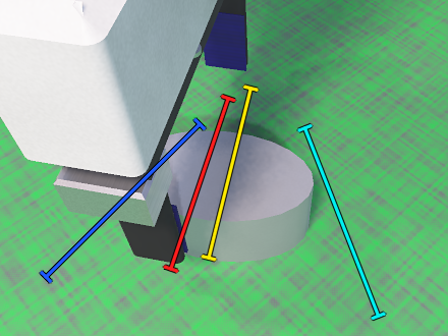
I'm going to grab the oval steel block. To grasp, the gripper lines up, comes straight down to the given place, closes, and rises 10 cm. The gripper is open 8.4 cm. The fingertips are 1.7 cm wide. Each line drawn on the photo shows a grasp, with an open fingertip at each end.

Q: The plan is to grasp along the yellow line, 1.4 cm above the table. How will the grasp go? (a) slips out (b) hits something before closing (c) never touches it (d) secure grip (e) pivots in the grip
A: d
